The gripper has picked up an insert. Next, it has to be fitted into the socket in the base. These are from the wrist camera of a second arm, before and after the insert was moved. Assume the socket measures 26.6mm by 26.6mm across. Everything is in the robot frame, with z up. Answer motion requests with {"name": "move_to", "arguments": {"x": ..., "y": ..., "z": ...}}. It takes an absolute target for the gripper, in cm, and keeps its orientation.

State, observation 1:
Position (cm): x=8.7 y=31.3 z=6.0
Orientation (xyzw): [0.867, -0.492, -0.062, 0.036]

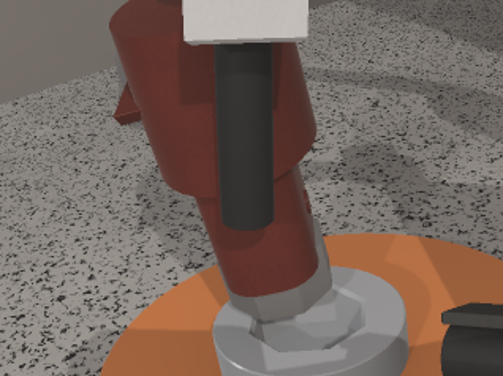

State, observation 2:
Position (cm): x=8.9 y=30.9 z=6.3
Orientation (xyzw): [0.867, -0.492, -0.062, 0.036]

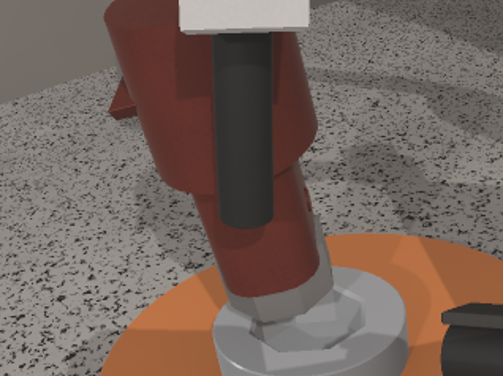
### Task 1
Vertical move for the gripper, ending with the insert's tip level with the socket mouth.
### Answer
{"name": "move_to", "arguments": {"x": 8.9, "y": 30.9, "z": 5.6}}

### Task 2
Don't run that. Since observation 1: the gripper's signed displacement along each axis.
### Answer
x=0.2 y=-0.4 z=0.3

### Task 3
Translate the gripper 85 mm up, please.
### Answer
{"name": "move_to", "arguments": {"x": 8.9, "y": 30.9, "z": 14.8}}
